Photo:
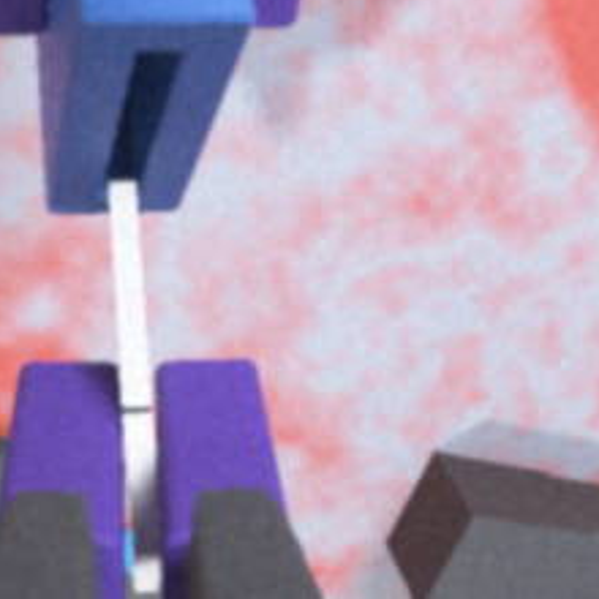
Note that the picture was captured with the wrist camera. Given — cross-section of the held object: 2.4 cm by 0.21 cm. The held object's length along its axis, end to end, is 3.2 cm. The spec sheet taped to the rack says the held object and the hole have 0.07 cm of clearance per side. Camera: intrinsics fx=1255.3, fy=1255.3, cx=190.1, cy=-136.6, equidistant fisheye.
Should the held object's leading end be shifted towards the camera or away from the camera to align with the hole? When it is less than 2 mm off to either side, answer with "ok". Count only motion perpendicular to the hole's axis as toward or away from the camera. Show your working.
Leading end at [123, 235], hole at [137, 132]
Gap along the axis ≈ 0.5 mm
Pushed straight in, it lands at [123, 230]
Its miss has a component of 95.9 px away from the camera
Scale that way ≈ 4.59 px/mm
Offset = 95.9 / 4.59 = 20.9 mm
=> towards

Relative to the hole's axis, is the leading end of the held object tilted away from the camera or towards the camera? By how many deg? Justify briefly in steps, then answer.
If it were straight, the held object would be seen about 69° from end-on
It's seen about 67° from end-on
Its back end leans 69 - 67 = 2° towards the camera, so its leading end points away from the camera
=> away, 2 degrees

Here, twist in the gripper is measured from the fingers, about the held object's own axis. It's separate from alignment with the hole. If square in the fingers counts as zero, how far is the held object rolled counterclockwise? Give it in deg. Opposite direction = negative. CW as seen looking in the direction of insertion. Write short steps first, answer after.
Across its leading end, its midline runs from [112, 236] to [134, 235]
Square in the fingers, that would run from [112, 236] to [134, 235]
So it's rolled about 0°
=> 0

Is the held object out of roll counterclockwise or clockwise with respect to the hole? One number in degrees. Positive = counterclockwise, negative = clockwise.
7
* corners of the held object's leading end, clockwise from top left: [109, 181], [134, 180], [135, 280], [114, 281]
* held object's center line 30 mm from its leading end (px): [145, 553]
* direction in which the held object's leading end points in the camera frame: [-0.08, -0.77, 0.63]
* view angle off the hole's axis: 64 degrees
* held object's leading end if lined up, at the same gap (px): [138, 137]
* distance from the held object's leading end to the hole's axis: 21.0 mm
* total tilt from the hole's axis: 2 degrees
